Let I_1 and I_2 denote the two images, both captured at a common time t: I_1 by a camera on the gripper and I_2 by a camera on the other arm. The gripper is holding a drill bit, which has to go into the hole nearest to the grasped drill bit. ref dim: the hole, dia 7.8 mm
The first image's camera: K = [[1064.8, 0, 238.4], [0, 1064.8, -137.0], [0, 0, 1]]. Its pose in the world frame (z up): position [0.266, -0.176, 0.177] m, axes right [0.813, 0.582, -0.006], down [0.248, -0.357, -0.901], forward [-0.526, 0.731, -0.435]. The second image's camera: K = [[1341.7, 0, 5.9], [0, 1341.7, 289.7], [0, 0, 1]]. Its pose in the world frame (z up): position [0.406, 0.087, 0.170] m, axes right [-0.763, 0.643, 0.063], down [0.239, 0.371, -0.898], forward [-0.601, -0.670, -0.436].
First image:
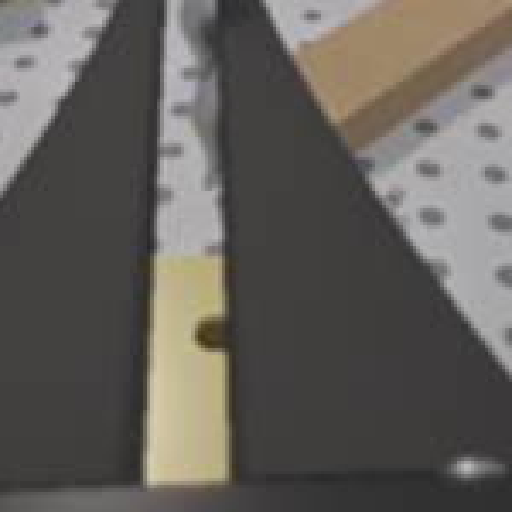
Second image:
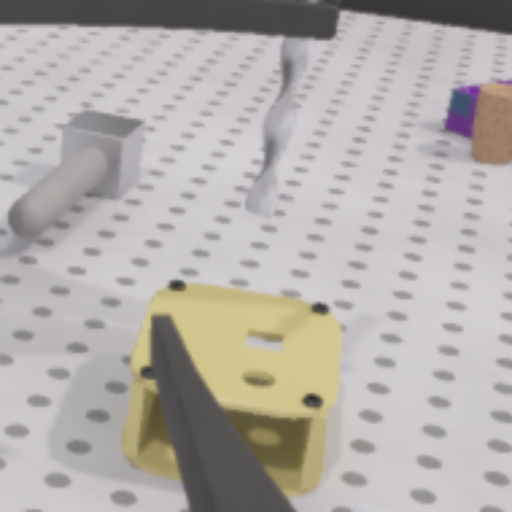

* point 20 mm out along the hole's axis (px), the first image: (213, 247)
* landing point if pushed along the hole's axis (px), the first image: (220, 361)
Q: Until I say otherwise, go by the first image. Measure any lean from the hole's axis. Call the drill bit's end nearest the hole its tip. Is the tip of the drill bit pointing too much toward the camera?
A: Yes
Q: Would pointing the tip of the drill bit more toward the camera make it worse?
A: Yes
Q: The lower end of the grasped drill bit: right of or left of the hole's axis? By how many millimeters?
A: right, 0.8 mm
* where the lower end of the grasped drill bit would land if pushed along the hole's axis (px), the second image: (232, 376)
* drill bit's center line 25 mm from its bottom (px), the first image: (202, 35)
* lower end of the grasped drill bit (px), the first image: (216, 177)
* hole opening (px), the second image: (258, 378)
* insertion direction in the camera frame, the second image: [-0.06, 0.90, 0.44]
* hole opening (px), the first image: (215, 333)
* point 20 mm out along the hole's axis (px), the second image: (271, 299)
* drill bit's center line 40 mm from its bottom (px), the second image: (301, 28)
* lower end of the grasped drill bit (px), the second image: (258, 212)
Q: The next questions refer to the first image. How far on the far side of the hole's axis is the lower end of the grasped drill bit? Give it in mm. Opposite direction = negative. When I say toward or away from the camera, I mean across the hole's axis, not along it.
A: -5.7
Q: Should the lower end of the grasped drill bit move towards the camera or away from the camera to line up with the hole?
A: away
